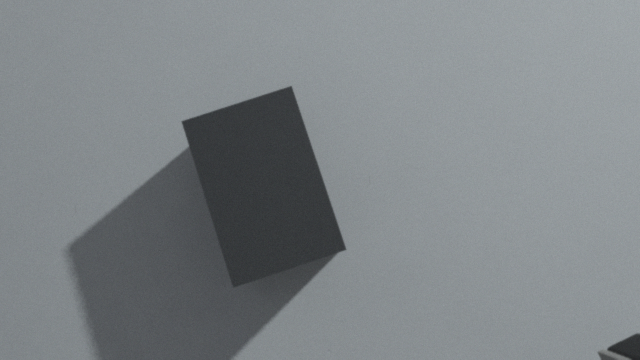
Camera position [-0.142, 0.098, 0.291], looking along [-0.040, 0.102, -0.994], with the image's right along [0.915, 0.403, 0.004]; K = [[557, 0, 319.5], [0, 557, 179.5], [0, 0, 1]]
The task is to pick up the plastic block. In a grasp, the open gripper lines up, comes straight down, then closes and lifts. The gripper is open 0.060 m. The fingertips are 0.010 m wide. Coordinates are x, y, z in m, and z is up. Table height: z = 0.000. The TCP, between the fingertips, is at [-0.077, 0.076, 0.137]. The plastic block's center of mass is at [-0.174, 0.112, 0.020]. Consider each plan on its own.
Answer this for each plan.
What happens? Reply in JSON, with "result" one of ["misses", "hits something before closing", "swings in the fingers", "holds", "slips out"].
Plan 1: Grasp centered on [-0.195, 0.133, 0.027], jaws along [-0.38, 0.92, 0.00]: {"result": "hits something before closing"}
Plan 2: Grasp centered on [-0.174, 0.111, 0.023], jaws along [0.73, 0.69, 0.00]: {"result": "holds"}
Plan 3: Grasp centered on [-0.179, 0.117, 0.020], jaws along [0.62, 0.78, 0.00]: {"result": "holds"}
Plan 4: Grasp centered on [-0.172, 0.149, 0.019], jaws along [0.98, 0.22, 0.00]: {"result": "hits something before closing"}
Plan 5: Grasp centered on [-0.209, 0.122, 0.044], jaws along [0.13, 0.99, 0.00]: {"result": "misses"}
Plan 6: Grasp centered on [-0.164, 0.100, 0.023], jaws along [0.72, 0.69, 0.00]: {"result": "holds"}
